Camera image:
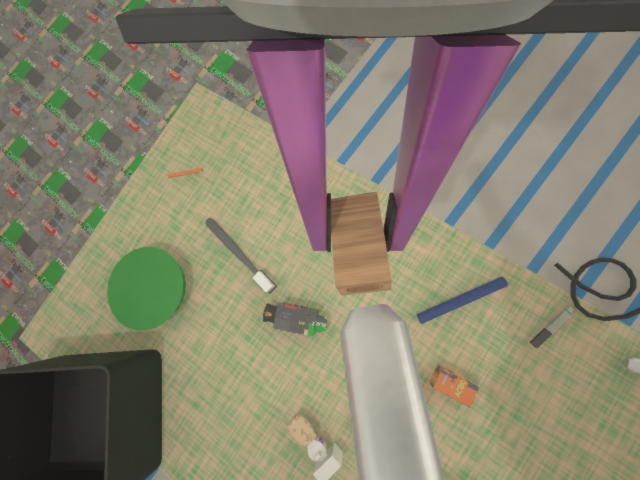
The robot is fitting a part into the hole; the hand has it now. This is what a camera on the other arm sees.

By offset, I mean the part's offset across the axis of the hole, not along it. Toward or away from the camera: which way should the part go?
Away from the camera

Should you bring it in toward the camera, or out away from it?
Out away from it

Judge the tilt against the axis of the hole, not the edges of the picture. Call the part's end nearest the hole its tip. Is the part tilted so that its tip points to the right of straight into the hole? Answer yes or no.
no

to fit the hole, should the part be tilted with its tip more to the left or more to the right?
right

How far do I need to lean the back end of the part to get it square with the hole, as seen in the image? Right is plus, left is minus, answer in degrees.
-3°

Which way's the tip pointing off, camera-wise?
Away from the camera.

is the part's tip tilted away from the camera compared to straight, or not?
yes
